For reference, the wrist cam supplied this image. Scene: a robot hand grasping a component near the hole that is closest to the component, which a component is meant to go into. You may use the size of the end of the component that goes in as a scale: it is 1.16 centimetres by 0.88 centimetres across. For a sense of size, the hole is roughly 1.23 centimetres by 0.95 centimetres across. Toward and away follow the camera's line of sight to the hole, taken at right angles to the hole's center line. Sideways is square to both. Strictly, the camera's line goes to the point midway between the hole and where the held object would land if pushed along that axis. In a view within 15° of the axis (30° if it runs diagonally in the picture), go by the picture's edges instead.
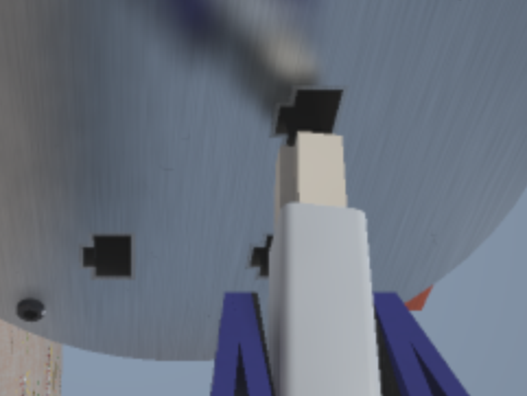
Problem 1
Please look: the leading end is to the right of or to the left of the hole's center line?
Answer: Left
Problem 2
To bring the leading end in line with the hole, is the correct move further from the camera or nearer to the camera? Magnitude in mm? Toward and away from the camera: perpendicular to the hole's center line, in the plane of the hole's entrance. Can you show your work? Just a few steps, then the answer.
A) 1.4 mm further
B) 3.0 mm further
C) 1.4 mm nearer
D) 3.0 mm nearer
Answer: Leading end at [312, 158], hole at [312, 120]
Gap along the axis ≈ 7.2 mm
Pushed straight in, it lands at [304, 129]
Its miss has a component of 6.6 px further from the camera
Scale that way ≈ 4.61 px/mm
Offset = 6.6 / 4.61 = 1.4 mm
Answer: C
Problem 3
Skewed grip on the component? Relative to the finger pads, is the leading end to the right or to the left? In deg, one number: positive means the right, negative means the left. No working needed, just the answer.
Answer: 8
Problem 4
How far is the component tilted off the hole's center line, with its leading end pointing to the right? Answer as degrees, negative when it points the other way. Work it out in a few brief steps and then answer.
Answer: Leading end at [312, 158]
30 mm back along its center line: [317, 322]
If it were straight, that would be at [355, 310]
The difference has a component of 40.0 px to the left
At about 7.82 px/mm, that's 40.0 / 7.82 = 5.1 mm
Its tail end leans asin(5.1 / 30) = 10° that way, so its leading end points to the right
Answer: 10
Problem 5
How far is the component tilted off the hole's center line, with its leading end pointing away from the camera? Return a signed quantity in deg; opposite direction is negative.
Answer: -3
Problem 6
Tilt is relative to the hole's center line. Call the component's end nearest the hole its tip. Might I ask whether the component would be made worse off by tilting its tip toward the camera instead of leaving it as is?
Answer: Yes
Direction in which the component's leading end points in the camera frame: [0.14, -0.77, 0.62]
